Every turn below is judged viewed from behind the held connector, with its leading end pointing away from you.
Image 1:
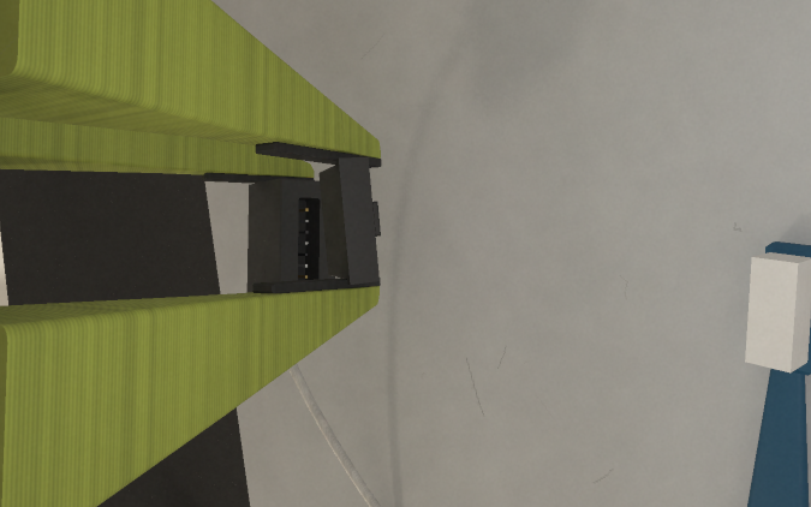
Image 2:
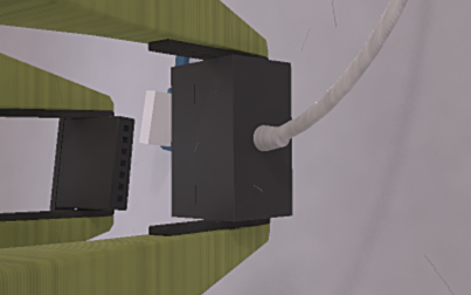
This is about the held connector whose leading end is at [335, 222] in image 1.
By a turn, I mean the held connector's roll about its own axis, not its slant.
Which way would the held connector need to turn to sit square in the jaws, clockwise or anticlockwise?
Clockwise

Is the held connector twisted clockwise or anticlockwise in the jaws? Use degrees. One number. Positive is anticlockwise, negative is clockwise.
6
